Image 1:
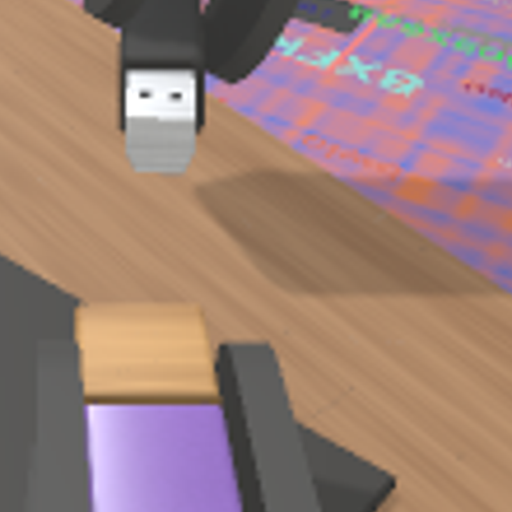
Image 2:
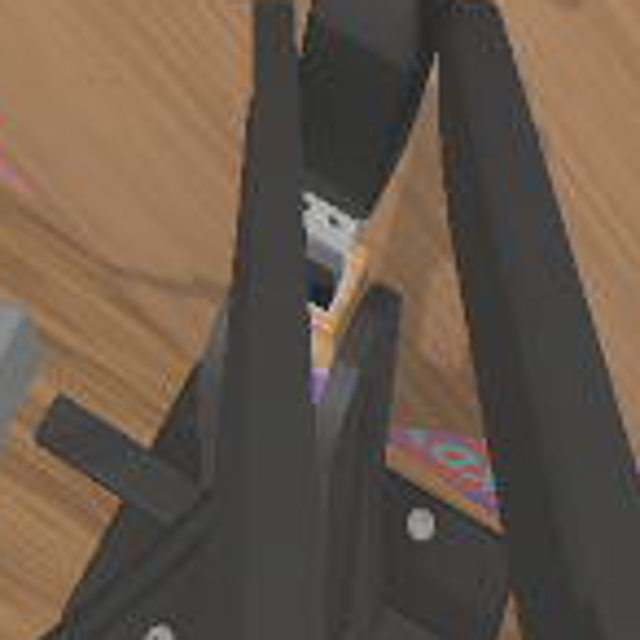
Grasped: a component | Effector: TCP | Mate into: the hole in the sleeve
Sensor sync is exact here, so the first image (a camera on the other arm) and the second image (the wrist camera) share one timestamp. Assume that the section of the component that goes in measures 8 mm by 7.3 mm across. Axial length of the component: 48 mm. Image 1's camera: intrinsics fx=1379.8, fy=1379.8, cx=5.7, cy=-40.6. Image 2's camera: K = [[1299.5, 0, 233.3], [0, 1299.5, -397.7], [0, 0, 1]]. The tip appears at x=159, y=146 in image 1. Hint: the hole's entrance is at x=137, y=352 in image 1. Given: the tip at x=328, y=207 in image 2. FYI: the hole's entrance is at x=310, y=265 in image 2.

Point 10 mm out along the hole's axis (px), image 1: x=130, y=290
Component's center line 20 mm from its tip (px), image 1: x=161, y=69
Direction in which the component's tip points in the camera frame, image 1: [-0.12, 0.37, -0.92]
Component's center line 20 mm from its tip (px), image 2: x=352, y=117
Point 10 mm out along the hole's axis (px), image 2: x=311, y=227
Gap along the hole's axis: 0.0294 m
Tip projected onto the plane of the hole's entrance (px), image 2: x=322, y=326
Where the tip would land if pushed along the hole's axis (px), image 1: x=186, y=301

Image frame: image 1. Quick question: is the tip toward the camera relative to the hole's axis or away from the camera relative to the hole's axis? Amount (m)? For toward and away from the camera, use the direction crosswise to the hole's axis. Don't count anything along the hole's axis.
0.0051 m toward

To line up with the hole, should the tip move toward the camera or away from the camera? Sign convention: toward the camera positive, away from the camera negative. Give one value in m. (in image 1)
-0.0051

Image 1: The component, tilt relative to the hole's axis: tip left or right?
Left

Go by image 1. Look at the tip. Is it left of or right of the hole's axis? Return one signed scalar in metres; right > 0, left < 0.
0.0054

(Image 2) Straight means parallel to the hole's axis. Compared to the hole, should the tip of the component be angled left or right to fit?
Right.

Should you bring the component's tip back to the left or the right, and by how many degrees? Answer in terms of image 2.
The right, 5.4°
